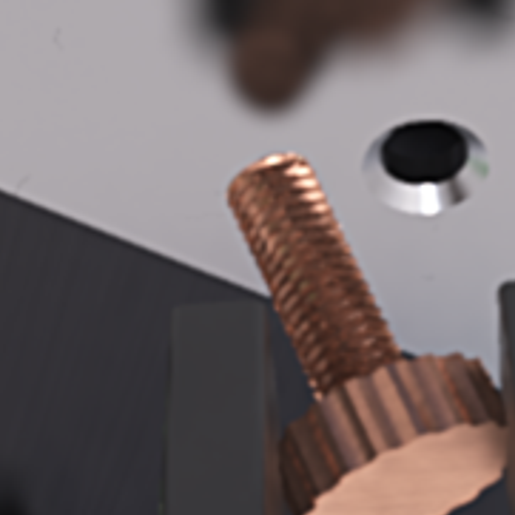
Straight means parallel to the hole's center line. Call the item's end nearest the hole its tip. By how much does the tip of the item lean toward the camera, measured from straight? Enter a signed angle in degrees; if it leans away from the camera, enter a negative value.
16°

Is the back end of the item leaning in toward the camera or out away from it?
away

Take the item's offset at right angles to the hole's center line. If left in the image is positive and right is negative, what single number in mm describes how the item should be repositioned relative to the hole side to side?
-13.9 mm

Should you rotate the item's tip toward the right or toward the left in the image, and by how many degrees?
Toward the right, 19°

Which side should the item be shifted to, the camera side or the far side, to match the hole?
The far side, 5.7 mm.
